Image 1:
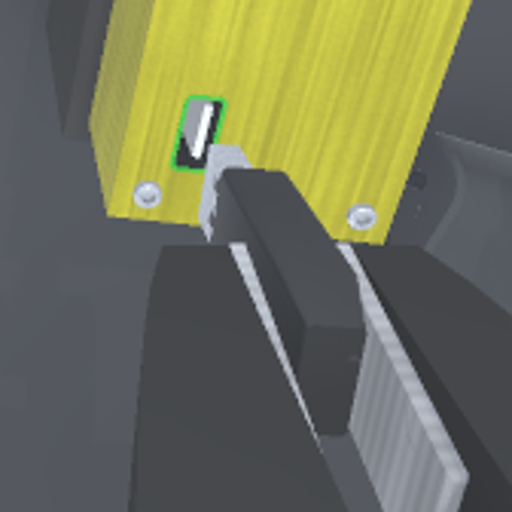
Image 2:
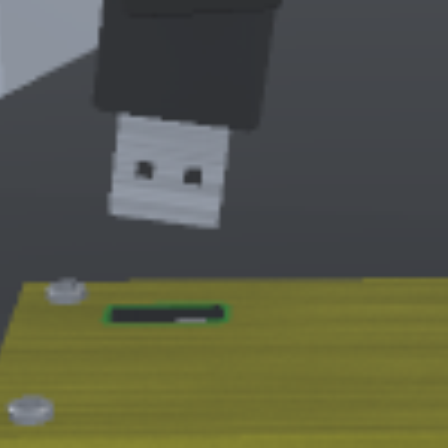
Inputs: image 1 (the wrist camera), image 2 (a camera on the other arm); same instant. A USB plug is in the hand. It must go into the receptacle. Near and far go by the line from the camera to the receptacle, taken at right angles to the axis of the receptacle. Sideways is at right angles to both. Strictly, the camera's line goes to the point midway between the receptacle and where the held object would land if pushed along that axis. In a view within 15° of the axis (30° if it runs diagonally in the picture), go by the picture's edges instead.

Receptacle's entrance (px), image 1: [198, 134]
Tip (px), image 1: [218, 182]
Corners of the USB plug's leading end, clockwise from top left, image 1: [209, 142], [239, 145], [227, 220], [197, 218]
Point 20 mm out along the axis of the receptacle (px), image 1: [232, 223]
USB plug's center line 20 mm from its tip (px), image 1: [263, 265]
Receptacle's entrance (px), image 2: [166, 314]
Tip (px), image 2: [163, 216]
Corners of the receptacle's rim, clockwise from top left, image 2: [112, 306], [224, 305], [222, 321], [108, 322]
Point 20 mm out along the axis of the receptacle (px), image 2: [159, 141]
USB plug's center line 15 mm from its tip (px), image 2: [179, 84]
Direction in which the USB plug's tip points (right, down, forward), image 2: [-0.15, 0.89, 0.42]
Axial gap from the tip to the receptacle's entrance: 11.5 mm
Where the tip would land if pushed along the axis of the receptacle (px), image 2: [167, 314]
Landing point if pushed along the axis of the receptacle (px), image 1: [199, 134]
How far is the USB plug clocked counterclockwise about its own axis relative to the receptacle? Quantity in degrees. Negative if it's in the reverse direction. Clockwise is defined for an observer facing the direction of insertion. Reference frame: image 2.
2
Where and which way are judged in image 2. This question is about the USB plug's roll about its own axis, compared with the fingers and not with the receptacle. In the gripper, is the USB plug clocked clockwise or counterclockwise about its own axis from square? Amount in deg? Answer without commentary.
5° clockwise
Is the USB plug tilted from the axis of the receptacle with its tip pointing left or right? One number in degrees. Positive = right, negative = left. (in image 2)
-9
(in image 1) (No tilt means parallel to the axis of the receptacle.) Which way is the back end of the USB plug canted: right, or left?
It's canted right.
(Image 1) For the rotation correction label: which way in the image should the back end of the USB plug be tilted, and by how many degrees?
Left, 4°
